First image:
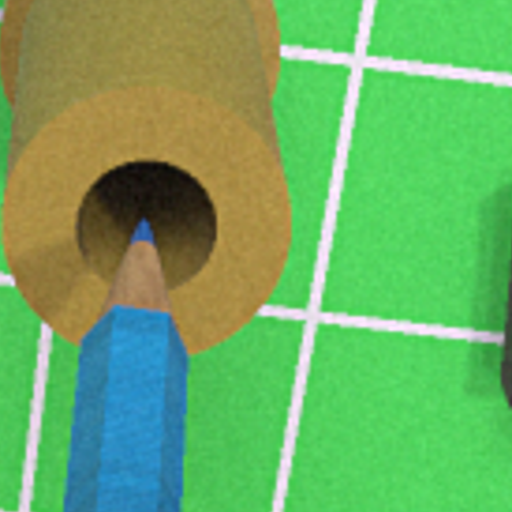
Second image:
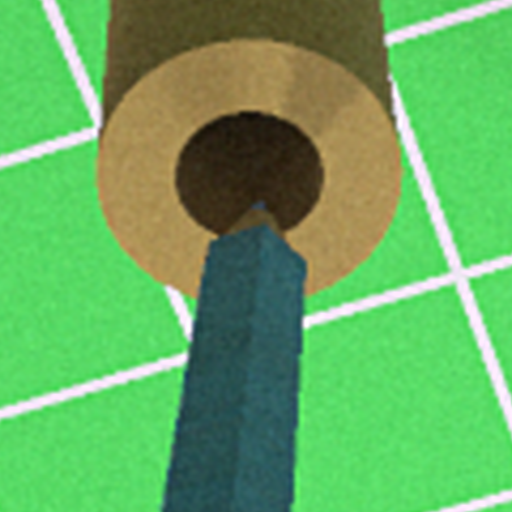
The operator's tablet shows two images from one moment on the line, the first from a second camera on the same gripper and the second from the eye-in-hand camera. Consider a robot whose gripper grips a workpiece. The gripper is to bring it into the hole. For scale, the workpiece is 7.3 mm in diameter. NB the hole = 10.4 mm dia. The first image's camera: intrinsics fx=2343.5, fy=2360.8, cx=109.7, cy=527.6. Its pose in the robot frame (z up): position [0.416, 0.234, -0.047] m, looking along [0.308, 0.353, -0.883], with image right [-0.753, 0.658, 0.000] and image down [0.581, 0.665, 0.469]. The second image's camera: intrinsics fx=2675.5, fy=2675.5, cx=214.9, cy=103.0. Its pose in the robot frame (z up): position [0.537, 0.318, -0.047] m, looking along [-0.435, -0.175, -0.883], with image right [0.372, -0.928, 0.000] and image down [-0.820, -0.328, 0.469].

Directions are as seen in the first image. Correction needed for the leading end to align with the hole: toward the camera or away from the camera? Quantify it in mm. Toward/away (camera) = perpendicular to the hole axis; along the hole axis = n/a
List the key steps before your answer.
The first image: leading end at (144, 225), hole at (146, 228)
The second image: leading end at (260, 207), hole at (249, 177)
Let g be the gap along the axis, d the offset away from the first image's camera, and s the offset to the right in the first image
s ≈ -0.2 mm
In the first image it looks -0.2 mm out along the axis: 0.35 g + 0.94 d = -0.2
In the second image it looks 2.1 mm out along the axis: 0.49 g - 0.77 d + 0.41 s = 2.1
Solving: g = 2.6 mm, d = -1.2 mm
Answer: 1.2 mm away

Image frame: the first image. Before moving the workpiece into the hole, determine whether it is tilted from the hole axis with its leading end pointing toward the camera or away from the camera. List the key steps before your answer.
If it were straight, the workpiece would be seen about 21° from end-on
It's seen about 33° from end-on
Its tail end leans 33 - 21 = 12° away from the camera, so its leading end points toward the camera
Answer: Toward

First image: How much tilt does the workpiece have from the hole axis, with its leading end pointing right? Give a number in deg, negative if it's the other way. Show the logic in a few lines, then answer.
Leading end at (144, 225)
20 mm back along its center line: (131, 396)
If it were straight, that would be at (148, 336)
The difference has a component of 19.4 px left
At about 15.47 px/mm, that's 19.4 / 15.47 = 1.3 mm
Its tail end leans asin(1.3 / 20) = 4° that way, so its leading end points right
Answer: +4

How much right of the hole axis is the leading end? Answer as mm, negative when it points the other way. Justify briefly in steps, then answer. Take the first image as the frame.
Leading end at (144, 225), hole at (146, 228)
Gap along the axis ≈ 2.5 mm
Pushed straight in, it lands at (143, 212)
Its miss has a component of 2.4 px left
Scale that way ≈ 13.75 px/mm
Offset = 2.4 / 13.75 = 0.2 mm
Answer: -0.2

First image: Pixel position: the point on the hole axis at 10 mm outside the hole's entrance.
(148, 280)

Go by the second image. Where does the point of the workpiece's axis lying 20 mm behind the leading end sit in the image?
(248, 305)

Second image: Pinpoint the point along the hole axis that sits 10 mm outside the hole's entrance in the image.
(251, 252)

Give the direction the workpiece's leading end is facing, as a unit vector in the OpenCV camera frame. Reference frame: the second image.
[0.05, -0.26, 0.96]

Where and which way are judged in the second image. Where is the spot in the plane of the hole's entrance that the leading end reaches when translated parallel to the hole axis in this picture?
(259, 189)

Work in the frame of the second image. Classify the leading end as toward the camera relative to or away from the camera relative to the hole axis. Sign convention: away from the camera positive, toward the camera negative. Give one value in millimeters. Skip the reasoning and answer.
+1.0
